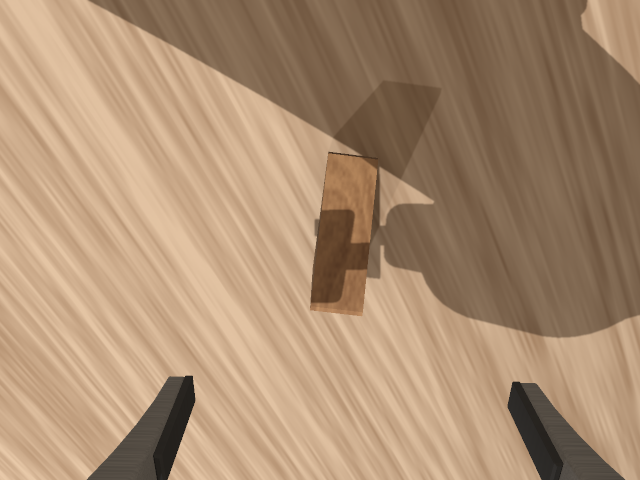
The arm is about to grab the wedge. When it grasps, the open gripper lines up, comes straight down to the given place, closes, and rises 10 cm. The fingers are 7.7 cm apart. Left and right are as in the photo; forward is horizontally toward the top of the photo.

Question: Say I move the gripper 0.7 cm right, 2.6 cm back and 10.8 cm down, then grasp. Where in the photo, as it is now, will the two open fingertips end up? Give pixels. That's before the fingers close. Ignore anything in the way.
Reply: [273, 275] and [438, 278]

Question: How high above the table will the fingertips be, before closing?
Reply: 1.2 cm

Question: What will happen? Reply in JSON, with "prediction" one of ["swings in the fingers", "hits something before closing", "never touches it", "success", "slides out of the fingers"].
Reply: {"prediction": "success"}

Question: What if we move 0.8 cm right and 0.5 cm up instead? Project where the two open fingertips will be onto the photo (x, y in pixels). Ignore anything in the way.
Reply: [222, 403] and [550, 409]

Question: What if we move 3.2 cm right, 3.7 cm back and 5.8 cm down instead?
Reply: [324, 362] and [527, 366]

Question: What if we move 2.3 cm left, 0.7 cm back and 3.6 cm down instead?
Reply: [153, 327] and [396, 332]

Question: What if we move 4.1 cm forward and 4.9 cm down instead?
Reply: [220, 170] and [475, 174]
